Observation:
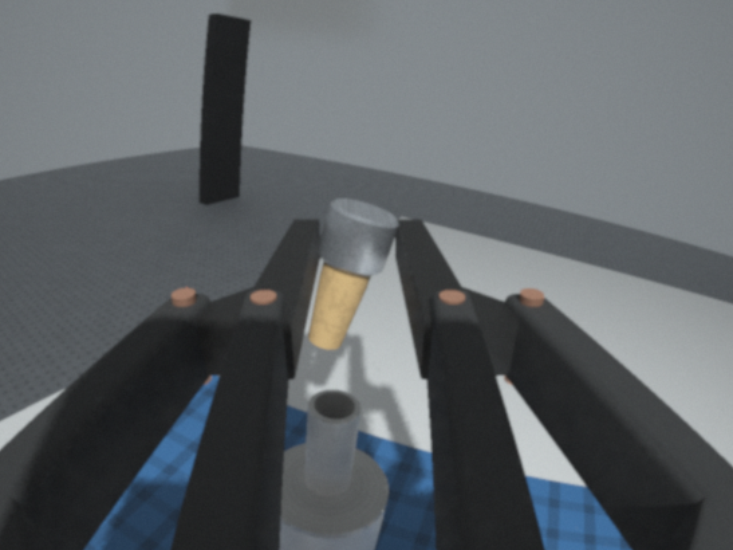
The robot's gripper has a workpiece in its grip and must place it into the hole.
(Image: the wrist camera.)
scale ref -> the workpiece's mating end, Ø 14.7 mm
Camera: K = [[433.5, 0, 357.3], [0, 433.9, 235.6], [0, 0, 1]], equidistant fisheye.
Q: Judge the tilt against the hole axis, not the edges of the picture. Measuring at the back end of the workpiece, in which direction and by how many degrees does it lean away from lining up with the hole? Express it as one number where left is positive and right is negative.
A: -11°

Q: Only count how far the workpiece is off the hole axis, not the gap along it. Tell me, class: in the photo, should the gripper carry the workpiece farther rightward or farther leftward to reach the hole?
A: It should carry it farther rightward.

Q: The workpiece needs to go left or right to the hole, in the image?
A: Right

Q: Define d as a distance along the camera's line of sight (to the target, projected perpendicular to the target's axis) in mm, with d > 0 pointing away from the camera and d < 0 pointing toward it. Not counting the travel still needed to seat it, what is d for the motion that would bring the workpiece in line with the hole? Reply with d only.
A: 3.4

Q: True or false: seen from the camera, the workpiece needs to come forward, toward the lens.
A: False
